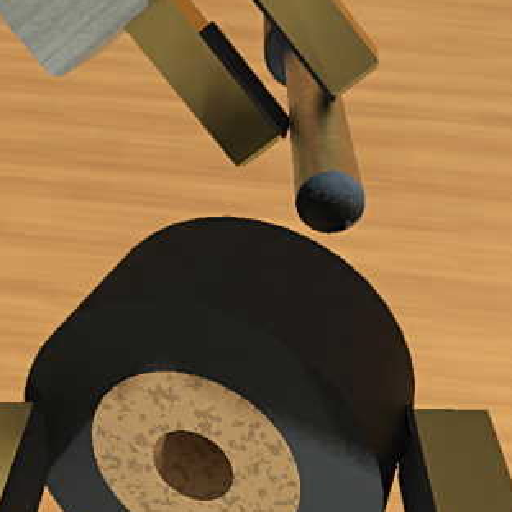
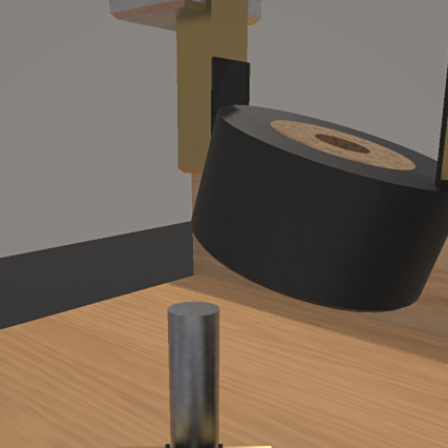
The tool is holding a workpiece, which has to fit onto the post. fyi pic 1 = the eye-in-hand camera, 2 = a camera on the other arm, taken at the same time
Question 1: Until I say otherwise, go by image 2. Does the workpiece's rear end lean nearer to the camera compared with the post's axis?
Yes
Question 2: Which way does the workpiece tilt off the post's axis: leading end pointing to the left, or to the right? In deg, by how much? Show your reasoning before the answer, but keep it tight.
Leading end at [304, 253]
10 mm back along its center line: [323, 198]
If it were straight, that would be at [306, 193]
The difference has a component of 15.7 px to the right
At about 6.18 px/mm, that's 15.7 / 6.18 = 2.5 mm
Its rear end leans asin(2.5 / 10) = 14° that way, so its leading end points to the left
Answer: 14° left
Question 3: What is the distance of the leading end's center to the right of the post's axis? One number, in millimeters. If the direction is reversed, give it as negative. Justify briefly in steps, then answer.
Leading end at [304, 253], post at [193, 308]
Gap along the axis ≈ 7.3 mm
Pushed straight on, it lands at [302, 295]
Its miss has a component of 108.3 px to the right
Scale that way ≈ 6.02 px/mm
Offset = 108.3 / 6.02 = 18.0 mm
Answer: +18.0
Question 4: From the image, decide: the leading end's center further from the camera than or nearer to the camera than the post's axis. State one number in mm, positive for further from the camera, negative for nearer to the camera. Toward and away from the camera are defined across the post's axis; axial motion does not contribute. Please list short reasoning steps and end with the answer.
Image 2: leading end at [304, 253], post at [193, 308]
Image 1: leading end at [251, 361], post at [330, 202]
Let g be the gap along the axis, d the offset away from image 2's camera, and s the offset to the right in image 2
s ≈ 18.0 mm
In image 2 it looks 9.1 mm out along the axis: 0.96 g + 0.28 d - 0.03 s = 9.1
In image 1 it looks 17.6 mm out along the axis: 0.45 g + 0.81 d + 0.38 s = 17.6
Solving: g = 7.4 mm, d = 9.2 mm
Answer: +9.2
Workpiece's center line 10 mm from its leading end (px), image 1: [222, 412]
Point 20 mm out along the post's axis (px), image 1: [344, 291]
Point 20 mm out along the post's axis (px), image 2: [192, 180]
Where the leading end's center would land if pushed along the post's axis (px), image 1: [252, 327]
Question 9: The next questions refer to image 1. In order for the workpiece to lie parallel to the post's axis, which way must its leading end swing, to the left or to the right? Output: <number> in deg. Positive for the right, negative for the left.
-18
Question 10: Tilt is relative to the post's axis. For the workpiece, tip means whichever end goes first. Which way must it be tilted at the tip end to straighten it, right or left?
left
